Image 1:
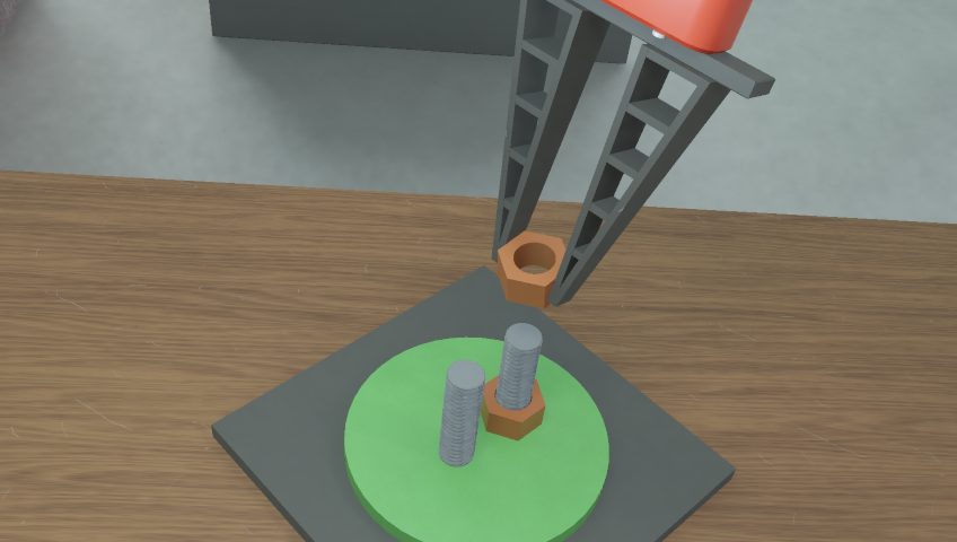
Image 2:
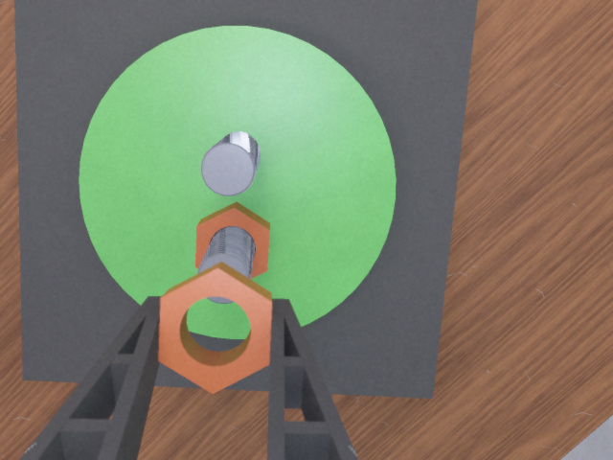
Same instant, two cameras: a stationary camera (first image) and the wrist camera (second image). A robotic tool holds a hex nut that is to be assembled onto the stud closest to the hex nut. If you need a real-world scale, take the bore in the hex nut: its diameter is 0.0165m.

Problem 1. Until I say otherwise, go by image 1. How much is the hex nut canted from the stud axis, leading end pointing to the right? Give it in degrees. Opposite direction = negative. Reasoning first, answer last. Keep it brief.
Leading end at (533, 281)
10 mm back along its center line: (534, 264)
If it were straight, that would be at (537, 262)
The difference has a component of 2.4 px to the left
At about 2.58 px/mm, that's 2.4 / 2.58 = 0.9 mm
Its rear end leans asin(0.9 / 10) = 5° that way, so its leading end points to the right
Final answer: 5

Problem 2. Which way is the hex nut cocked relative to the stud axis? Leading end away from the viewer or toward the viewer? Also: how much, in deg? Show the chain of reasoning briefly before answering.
If it were straight, the hex nut would be seen about 46° from end-on
It's seen about 41° from end-on
Its rear end leans 46 - 41 = 5° toward the viewer, so its leading end points away from the viewer
Final answer: away, 5 degrees

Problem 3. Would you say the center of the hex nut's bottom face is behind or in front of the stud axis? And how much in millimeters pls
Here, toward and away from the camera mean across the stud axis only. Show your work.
Image 1: leading end at (533, 281), stud at (524, 335)
Image 2: leading end at (219, 319), stud at (223, 279)
Let g be the gap along the axis, d the offset away from image 1's camera, and s the offset to the right in image 1
s ≈ -0.1 mm
In image 1 it looks 21.9 mm out along the axis: 0.68 g + 0.73 d = 21.9
In image 2 it looks 2.0 mm across the axis (right is positive): 0.78 d - 0.63 s = 2.0
Solving: g = 29.5 mm, d = 2.5 mm
Final answer: behind, 2.5 mm
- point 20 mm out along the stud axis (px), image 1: (530, 302)
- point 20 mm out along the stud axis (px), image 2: (217, 300)
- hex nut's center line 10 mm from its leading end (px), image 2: (216, 328)
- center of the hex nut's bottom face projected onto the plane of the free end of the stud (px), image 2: (228, 285)
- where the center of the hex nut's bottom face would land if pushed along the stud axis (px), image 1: (524, 331)
